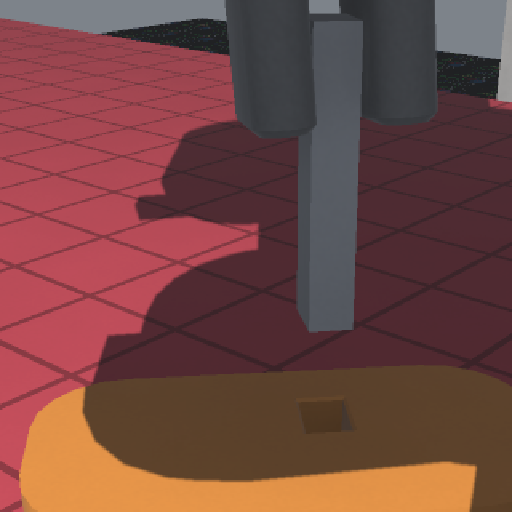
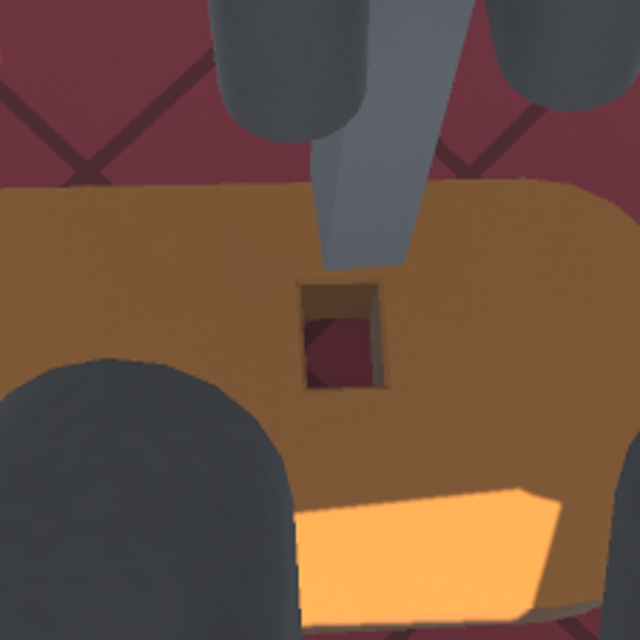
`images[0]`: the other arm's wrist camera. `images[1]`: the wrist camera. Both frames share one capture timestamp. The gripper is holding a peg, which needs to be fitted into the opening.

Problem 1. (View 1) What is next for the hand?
Tilt the peg's back end 2.3 deg closer to the camera, pivoting on its lower end. Twist it 3.8 deg clockwise, as seen from its back end. Move the peg 4.1 mm closer to the camera. Then push it straight in.

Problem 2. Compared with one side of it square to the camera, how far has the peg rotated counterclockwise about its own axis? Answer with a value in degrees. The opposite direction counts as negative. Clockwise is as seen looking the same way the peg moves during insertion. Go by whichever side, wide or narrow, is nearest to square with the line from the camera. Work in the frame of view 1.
12.8
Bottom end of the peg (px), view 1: [324, 318]
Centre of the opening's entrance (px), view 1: [325, 414]
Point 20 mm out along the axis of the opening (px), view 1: [328, 283]
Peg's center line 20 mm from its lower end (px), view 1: [327, 176]
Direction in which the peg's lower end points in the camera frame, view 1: [0.00, 0.89, 0.45]
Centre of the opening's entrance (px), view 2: [343, 333]
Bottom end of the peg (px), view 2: [356, 214]
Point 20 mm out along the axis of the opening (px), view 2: [367, 221]
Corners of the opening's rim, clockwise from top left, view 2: [301, 282], [378, 280], [385, 384], [307, 386]
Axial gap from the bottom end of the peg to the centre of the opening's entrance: 13.0 mm
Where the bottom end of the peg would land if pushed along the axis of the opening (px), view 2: [342, 288]
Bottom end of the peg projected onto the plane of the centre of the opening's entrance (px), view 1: [322, 400]

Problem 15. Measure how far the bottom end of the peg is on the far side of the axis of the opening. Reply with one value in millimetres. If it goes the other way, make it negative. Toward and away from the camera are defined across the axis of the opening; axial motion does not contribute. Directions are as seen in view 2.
4.0

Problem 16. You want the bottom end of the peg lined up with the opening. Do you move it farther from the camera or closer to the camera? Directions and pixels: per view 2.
Closer

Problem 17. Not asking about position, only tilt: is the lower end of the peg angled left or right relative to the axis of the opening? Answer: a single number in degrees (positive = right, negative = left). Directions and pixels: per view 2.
0.4
